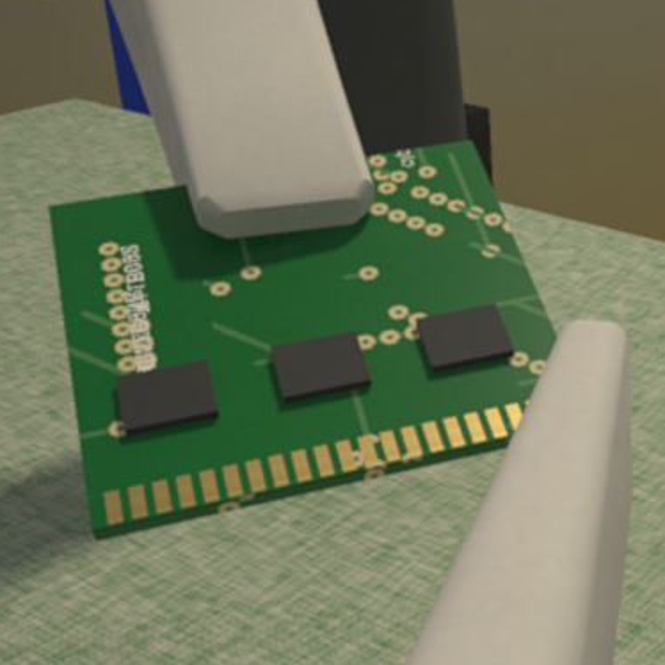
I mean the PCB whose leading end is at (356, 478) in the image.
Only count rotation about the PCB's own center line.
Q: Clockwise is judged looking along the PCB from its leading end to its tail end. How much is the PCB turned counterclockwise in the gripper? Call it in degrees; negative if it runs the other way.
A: 5
